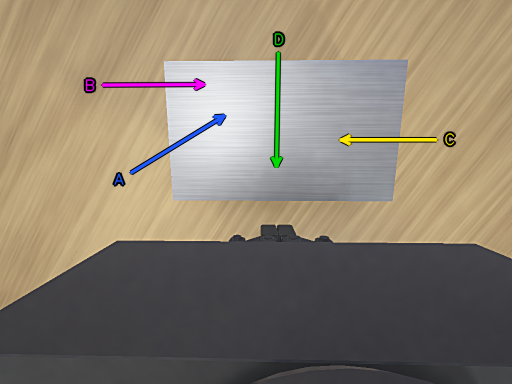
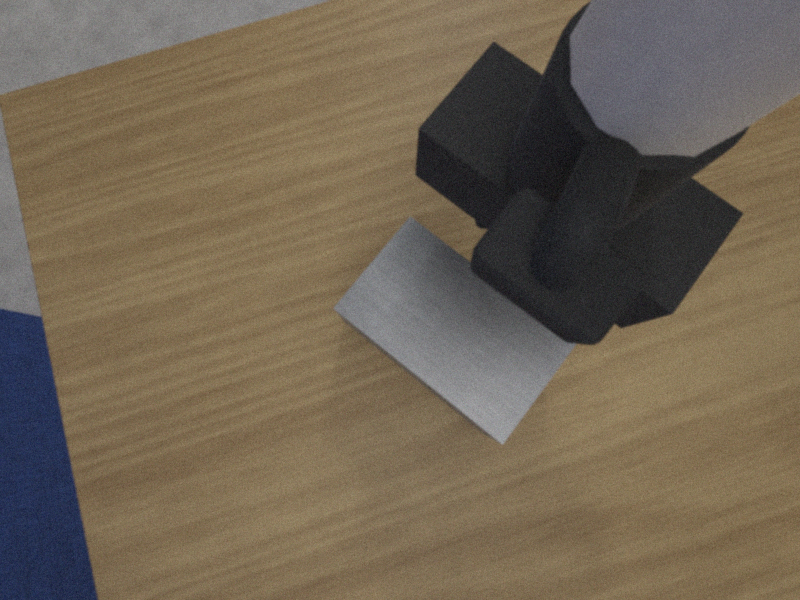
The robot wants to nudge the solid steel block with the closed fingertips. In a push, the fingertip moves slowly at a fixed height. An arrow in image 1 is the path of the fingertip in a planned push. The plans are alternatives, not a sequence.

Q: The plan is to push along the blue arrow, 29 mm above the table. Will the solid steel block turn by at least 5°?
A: Yes.

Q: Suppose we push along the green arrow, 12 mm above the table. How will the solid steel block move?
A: It slides along with almost no turn.

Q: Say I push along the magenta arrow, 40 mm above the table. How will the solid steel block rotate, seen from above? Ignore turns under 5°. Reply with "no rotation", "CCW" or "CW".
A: CW
